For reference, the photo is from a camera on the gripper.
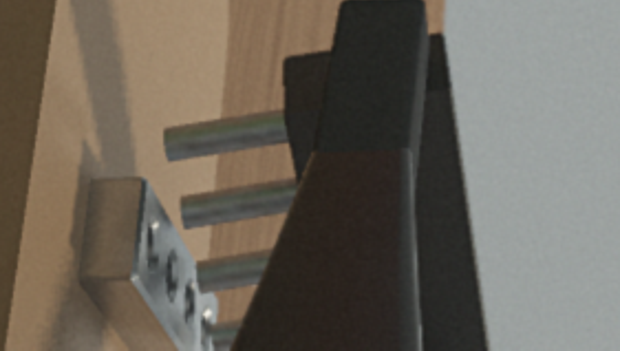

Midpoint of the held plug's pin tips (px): [191, 245]
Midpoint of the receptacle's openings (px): [181, 289]
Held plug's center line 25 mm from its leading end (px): [454, 201]
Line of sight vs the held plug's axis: 82°
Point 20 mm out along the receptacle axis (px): [394, 281]
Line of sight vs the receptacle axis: 77°
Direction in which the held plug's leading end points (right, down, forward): [-0.98, 0.14, -0.11]
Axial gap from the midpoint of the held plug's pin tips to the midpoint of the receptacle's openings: 1 mm
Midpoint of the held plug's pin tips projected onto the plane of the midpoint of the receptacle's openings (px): [180, 246]
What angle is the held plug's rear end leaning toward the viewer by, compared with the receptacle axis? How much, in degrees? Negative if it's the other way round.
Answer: -4
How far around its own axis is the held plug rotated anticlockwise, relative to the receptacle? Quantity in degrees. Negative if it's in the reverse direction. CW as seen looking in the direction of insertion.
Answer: -29
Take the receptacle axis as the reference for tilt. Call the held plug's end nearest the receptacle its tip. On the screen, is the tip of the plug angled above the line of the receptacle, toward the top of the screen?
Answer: No
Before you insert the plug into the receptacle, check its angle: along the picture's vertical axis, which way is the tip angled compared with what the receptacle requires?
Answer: Down
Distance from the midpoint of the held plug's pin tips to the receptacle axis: 4 mm
